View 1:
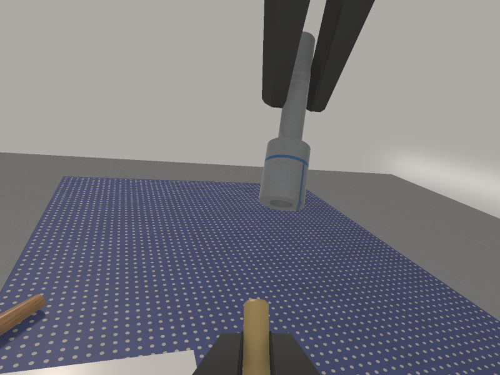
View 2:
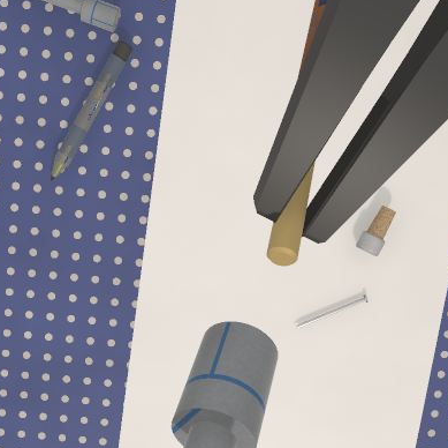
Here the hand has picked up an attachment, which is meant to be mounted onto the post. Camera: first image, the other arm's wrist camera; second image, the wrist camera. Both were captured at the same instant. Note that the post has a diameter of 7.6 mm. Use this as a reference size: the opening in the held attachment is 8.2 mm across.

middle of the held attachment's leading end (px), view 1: [281, 204]
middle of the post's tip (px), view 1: [256, 301]
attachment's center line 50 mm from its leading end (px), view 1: [297, 83]
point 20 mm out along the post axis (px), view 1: [256, 241]
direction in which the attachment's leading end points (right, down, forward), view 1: [-0.15, 0.93, -0.34]
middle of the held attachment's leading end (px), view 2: [240, 348]
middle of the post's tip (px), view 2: [281, 259]
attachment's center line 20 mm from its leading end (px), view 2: [215, 429]
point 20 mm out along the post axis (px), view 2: [267, 330]
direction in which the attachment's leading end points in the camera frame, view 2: [0.29, -0.63, 0.72]
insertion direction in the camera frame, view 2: [0.25, -0.81, 0.54]
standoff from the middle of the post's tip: 31 mm
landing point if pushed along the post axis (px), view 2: [266, 230]
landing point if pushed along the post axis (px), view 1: [285, 295]

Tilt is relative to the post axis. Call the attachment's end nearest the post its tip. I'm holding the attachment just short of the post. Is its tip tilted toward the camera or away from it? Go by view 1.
Away from the camera.

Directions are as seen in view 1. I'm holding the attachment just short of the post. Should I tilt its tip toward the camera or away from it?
Toward the camera.

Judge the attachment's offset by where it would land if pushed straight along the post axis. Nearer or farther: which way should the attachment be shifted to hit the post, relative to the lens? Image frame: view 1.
Farther

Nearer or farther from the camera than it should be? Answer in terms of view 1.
nearer

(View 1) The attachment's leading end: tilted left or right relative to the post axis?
left

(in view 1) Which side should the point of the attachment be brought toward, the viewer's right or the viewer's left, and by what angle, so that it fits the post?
The viewer's right, 9.3°

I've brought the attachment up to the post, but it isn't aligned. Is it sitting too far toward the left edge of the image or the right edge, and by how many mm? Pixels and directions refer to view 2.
The left edge, 5 mm

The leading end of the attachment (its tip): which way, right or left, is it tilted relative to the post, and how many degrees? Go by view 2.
Right, 3.1°

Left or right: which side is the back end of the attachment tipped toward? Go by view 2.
Left
